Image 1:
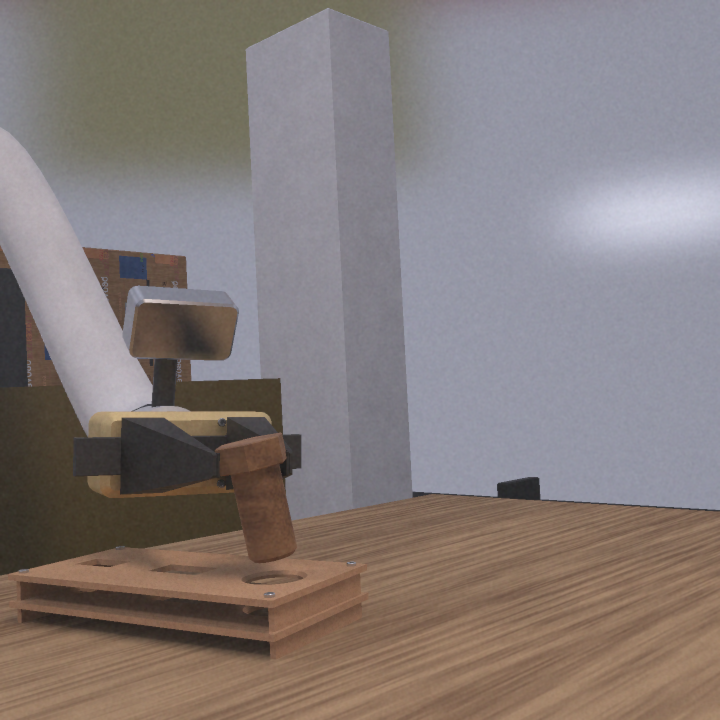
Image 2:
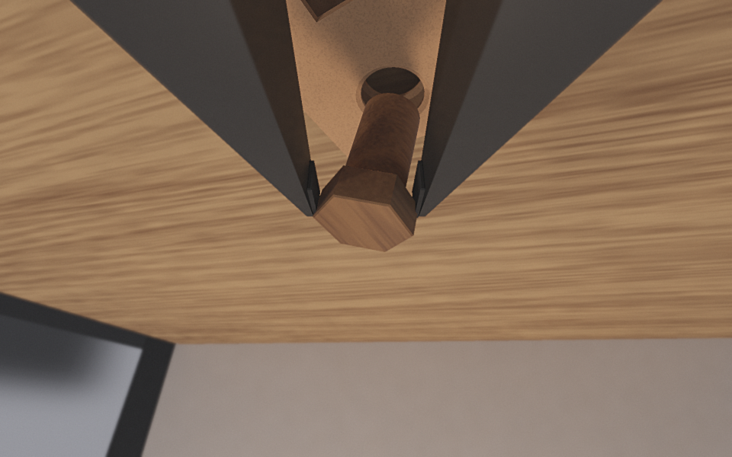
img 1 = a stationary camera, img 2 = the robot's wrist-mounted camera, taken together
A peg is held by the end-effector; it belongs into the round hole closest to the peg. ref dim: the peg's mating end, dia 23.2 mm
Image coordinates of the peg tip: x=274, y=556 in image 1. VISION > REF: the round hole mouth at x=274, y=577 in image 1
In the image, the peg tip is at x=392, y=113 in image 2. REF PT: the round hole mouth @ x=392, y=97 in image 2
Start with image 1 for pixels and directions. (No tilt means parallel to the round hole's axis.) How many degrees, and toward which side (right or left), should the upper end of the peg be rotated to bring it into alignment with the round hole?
10° to the right
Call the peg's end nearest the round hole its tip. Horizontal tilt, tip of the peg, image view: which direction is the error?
Right
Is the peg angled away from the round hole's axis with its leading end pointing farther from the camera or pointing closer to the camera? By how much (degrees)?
Farther, 2 deg
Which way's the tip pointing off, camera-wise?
Away from the camera.
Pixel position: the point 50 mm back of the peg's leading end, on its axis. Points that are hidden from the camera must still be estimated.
x=251, y=452
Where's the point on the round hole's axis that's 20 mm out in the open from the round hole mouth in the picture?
x=272, y=534
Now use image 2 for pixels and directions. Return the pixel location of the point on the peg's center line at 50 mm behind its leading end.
x=365, y=212
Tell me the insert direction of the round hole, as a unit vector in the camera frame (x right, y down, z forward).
[0.05, -0.87, 0.49]
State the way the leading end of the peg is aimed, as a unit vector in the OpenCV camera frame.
[0.22, -0.83, 0.51]
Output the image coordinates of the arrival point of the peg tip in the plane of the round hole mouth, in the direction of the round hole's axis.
x=392, y=97
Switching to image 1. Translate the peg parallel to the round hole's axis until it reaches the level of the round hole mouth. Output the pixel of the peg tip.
x=275, y=577
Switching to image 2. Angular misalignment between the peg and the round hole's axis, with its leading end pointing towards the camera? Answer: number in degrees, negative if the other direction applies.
-2
